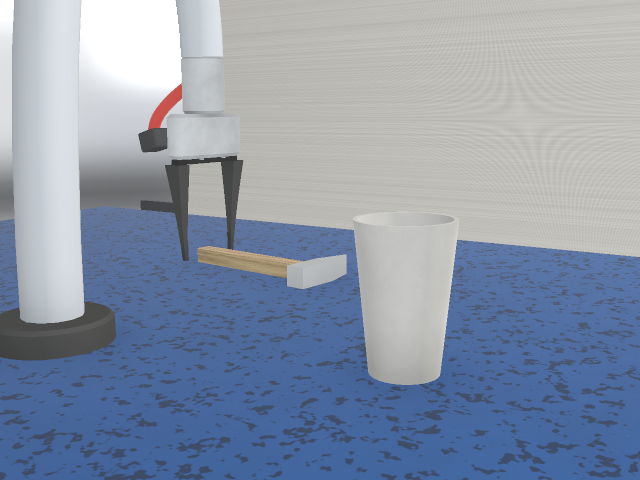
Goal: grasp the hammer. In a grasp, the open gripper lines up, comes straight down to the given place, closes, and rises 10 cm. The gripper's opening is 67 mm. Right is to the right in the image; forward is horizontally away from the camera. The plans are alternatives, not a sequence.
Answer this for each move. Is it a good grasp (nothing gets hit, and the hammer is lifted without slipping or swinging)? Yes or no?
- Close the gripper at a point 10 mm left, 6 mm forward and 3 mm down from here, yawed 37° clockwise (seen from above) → No
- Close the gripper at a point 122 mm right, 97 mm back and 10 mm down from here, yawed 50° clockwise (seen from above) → No
